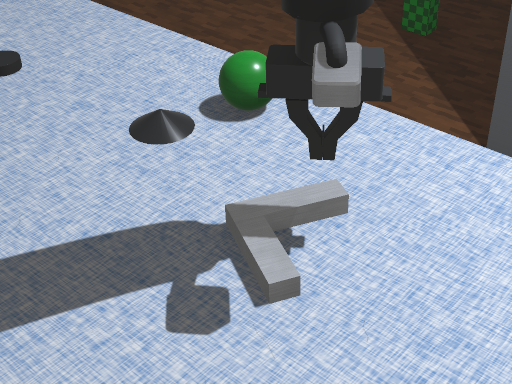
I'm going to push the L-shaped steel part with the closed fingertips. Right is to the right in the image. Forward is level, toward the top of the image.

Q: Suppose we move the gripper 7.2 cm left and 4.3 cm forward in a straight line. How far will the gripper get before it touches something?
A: All the way
